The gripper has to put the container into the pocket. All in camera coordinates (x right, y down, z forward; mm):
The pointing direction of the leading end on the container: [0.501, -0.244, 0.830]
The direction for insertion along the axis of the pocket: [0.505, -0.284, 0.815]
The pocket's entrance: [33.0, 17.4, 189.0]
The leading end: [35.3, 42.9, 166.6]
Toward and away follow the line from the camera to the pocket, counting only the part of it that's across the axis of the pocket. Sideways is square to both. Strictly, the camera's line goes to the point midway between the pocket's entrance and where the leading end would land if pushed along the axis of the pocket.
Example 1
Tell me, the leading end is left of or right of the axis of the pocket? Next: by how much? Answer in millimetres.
23.0 mm right
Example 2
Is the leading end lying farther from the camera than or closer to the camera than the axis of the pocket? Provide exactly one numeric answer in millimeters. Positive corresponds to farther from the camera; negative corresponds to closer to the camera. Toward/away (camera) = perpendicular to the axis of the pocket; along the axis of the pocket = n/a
6.0
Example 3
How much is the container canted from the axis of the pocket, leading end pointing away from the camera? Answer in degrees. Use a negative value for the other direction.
2.2
